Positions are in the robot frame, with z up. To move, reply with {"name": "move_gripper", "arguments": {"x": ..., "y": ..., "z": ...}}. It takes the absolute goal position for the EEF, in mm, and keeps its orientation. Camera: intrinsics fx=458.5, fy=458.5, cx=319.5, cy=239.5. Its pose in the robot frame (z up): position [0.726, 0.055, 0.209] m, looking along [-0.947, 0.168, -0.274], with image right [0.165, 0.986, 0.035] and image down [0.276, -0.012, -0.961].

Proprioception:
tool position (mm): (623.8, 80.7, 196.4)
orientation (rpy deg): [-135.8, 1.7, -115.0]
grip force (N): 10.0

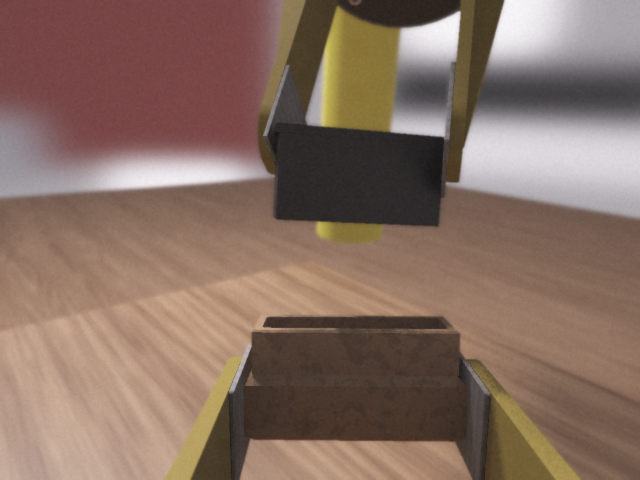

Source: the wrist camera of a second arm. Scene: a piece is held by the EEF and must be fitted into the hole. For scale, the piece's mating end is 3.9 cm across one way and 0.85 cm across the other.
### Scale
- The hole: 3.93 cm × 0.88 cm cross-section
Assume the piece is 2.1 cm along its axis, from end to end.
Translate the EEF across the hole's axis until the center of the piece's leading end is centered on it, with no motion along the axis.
{"name": "move_gripper", "arguments": {"x": 633.5, "y": 77.9, "z": 198.2}}
